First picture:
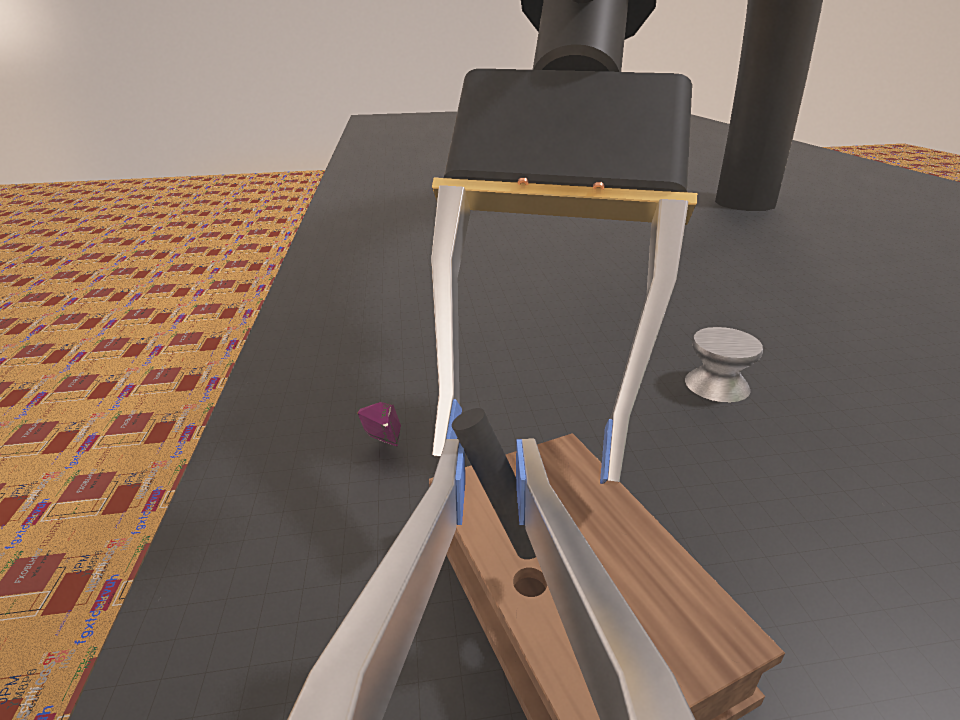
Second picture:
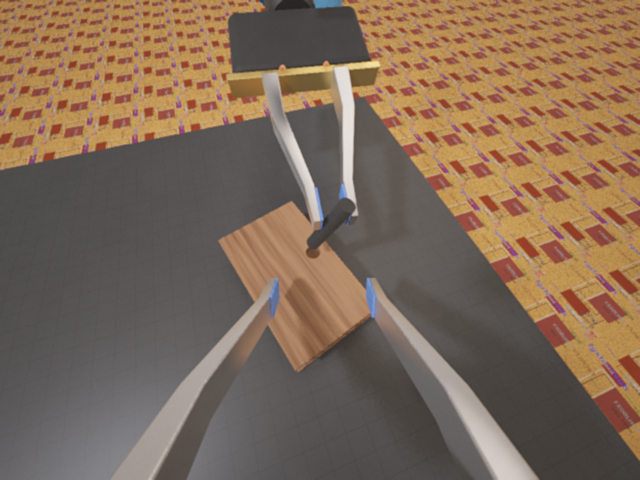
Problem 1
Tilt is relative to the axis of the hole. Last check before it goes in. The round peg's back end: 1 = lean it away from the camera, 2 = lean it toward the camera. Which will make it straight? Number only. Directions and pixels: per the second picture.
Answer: 1

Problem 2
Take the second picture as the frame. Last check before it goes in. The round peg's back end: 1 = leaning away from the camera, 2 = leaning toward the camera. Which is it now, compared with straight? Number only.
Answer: 2

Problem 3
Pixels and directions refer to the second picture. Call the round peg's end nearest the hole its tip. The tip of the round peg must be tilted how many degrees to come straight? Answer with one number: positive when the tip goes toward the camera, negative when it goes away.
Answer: +3°

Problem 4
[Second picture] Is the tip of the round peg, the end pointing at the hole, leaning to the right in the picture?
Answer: No

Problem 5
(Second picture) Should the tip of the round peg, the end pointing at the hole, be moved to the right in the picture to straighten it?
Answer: Yes

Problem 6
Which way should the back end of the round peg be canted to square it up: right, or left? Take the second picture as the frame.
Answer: It should be canted left.

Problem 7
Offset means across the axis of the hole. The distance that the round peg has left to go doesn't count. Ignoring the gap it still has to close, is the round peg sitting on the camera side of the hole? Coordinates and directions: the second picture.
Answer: Yes
